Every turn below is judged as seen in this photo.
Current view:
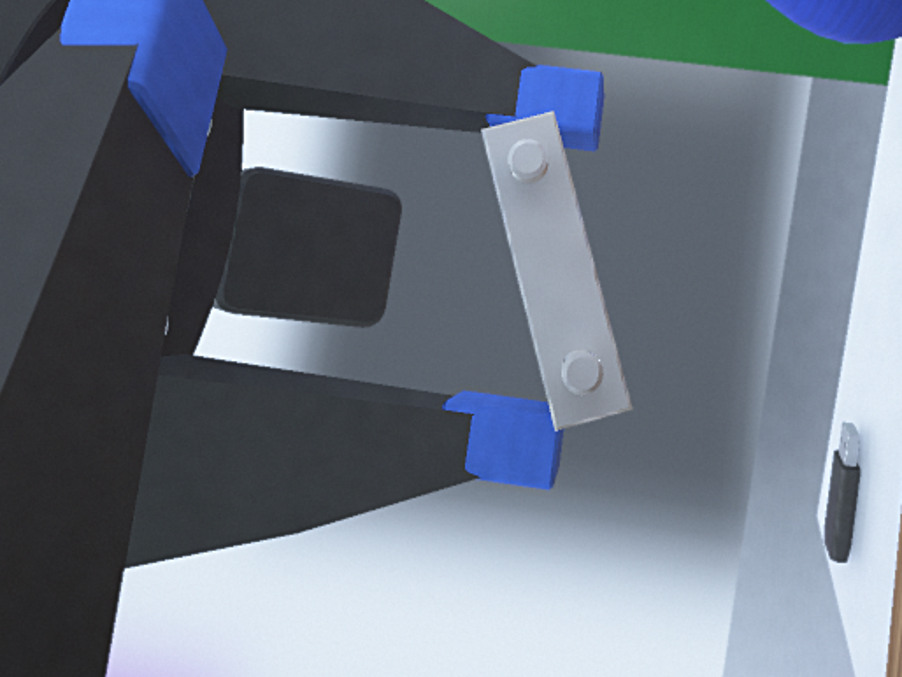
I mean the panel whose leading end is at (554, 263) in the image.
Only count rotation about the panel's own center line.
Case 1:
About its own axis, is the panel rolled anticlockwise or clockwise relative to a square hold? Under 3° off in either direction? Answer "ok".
Anticlockwise
